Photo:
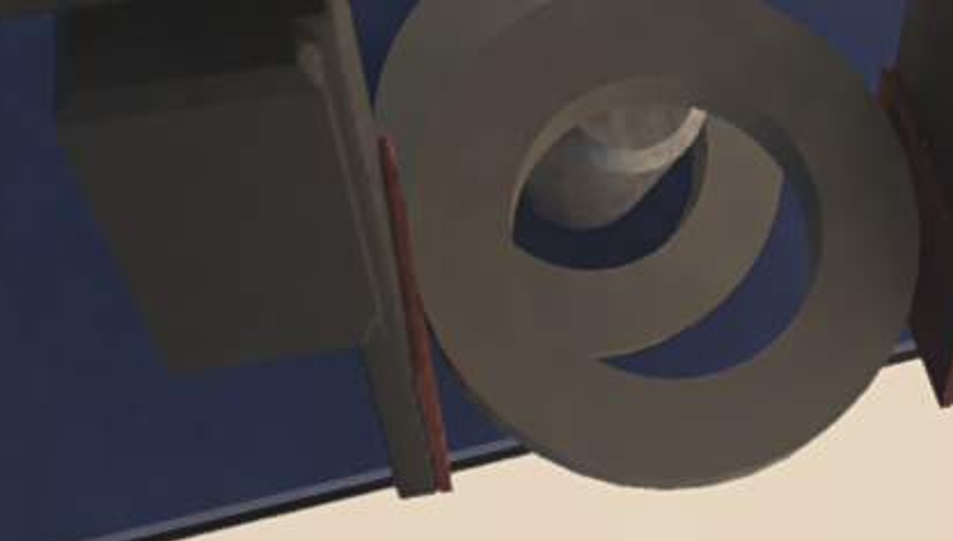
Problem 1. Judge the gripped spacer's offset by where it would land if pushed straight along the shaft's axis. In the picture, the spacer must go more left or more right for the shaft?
More left
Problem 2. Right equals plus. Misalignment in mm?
2 mm
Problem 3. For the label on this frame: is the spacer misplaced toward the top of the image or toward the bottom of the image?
Bottom
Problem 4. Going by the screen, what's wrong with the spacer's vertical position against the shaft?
It's low
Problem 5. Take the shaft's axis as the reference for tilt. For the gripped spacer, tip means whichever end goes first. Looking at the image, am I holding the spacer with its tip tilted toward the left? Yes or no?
No
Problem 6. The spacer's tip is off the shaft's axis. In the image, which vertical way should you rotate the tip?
Up
